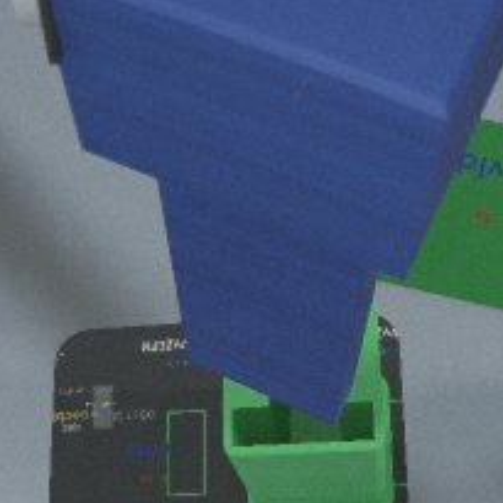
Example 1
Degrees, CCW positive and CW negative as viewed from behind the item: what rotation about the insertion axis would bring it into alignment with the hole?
26°
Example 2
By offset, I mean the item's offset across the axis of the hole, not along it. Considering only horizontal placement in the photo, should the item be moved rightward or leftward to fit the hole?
It should be moved leftward.
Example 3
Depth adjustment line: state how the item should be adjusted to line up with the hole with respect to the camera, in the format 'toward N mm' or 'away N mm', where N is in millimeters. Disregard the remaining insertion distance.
away 1.9 mm
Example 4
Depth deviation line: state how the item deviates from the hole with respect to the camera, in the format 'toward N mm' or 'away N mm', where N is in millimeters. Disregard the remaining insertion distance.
toward 1.9 mm
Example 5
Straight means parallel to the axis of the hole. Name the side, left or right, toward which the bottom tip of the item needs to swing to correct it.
right
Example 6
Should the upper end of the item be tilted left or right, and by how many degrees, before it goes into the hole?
Left, 7 degrees
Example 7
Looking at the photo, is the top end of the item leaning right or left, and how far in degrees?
Right, 7°
